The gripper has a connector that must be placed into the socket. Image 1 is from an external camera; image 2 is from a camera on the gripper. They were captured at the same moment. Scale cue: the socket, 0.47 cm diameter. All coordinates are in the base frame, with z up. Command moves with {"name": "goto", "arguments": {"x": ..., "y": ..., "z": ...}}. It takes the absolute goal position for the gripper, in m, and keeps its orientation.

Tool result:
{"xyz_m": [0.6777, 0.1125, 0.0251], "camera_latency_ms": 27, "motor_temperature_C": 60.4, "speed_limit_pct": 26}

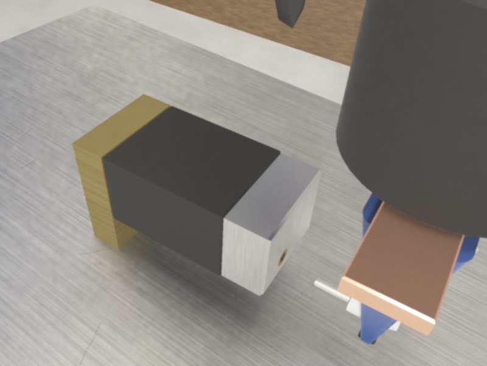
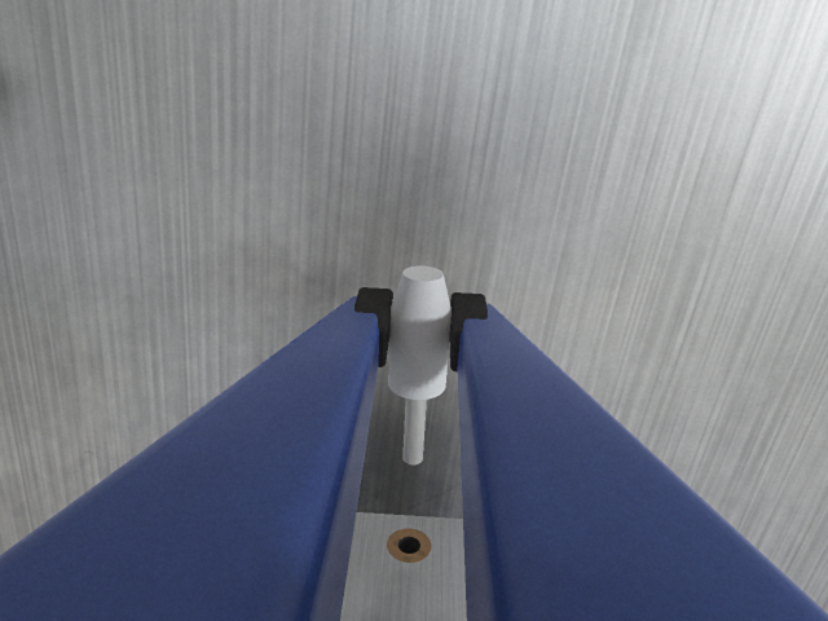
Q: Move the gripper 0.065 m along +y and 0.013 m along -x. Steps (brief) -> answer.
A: Now at [0.6777, 0.1125, 0.0251]
Move by [-0.0130, 0.0650, 0.0000]
x: 0.6777 - 0.0130 = 0.6647
y: 0.1125 + 0.0650 = 0.1775
z: 0.0251 + 0.0000 = 0.0251
Answer: {"name": "goto", "arguments": {"x": 0.6647, "y": 0.1775, "z": 0.0251}}
